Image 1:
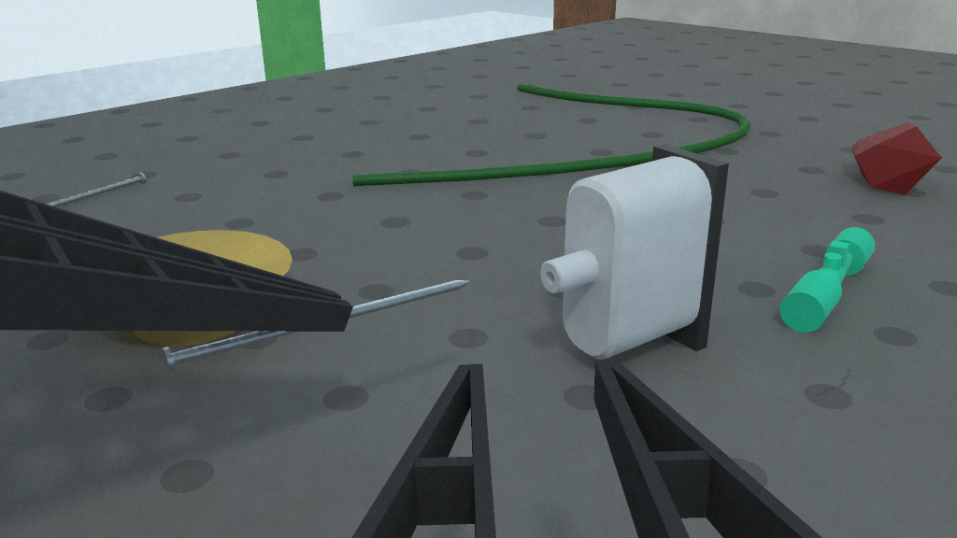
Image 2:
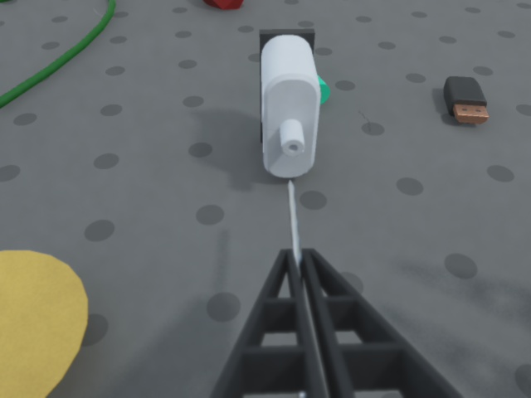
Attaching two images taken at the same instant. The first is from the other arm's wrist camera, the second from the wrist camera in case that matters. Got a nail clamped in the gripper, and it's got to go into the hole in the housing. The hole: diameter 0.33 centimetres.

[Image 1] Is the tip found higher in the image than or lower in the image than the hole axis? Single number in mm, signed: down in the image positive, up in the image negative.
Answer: -5

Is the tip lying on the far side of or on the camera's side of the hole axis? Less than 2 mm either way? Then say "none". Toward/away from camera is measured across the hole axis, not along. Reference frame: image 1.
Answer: none

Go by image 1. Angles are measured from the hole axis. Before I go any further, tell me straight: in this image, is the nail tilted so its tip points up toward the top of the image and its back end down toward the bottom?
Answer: No

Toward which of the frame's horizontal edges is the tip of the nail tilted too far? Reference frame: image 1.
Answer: Toward the bottom edge

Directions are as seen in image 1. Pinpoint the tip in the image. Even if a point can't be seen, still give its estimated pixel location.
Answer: x=469, y=281

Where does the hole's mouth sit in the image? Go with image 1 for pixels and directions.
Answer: x=550, y=278

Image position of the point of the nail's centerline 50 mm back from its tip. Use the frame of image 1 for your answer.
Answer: x=249, y=338

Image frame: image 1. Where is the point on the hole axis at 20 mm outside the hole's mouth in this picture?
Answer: x=480, y=300

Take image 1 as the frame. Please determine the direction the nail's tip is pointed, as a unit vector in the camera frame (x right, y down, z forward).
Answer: [0.83, -0.21, 0.52]

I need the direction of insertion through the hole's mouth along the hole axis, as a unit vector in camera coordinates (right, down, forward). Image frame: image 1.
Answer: [0.82, -0.25, 0.51]

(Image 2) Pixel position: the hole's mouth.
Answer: x=293, y=148

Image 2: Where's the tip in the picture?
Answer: x=290, y=180

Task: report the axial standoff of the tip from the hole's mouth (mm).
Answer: 21 mm

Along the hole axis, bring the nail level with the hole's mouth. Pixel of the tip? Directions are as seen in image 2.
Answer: x=285, y=139

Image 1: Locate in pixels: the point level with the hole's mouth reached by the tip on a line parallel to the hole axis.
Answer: x=543, y=258
